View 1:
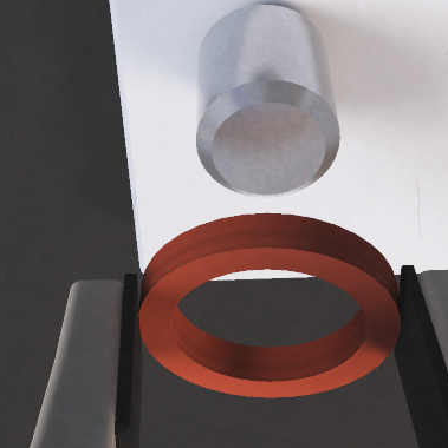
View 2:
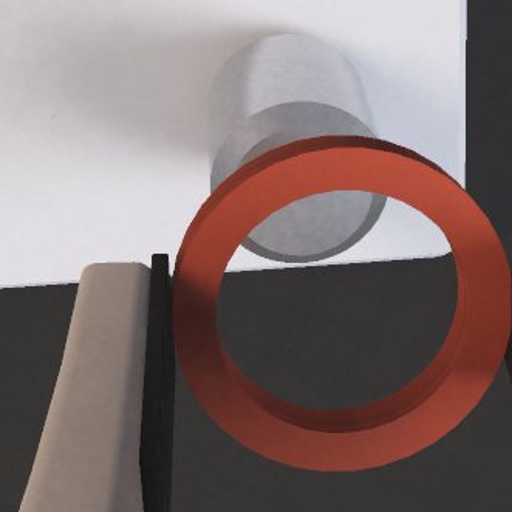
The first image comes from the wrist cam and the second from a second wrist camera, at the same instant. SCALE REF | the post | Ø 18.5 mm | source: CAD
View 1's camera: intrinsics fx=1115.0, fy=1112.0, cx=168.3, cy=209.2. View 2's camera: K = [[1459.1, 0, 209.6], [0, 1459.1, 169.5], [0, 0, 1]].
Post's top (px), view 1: (268, 150)
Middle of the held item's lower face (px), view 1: (268, 293)
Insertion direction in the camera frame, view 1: [0.03, -0.62, 0.78]
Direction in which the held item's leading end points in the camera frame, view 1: [0.06, -0.76, 0.65]
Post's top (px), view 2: (301, 193)
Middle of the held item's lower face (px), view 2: (335, 295)
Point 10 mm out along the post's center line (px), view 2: (309, 239)
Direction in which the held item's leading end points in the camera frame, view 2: [-0.05, -0.25, 0.97]
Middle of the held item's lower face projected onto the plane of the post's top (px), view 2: (311, 172)
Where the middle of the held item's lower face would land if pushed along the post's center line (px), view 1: (260, 164)
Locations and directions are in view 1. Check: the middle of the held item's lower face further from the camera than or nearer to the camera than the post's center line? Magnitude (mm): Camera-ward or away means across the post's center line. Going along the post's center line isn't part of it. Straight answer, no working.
2 mm further
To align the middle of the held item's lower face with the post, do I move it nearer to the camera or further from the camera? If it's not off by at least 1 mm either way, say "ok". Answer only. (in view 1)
Nearer
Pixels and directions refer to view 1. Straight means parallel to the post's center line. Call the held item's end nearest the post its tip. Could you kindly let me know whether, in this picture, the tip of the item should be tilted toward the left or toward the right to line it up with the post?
The tip should be tilted toward the left.
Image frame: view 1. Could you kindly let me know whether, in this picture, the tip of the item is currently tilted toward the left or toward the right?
The tip is tilted toward the right.
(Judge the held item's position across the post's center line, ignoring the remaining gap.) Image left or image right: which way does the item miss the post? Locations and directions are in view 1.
Image left
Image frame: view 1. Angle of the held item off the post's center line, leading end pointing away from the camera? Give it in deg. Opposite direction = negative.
-11
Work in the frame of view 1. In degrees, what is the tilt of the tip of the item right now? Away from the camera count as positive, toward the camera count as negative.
-11°
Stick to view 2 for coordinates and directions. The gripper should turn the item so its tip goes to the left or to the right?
So the tip goes to the right.
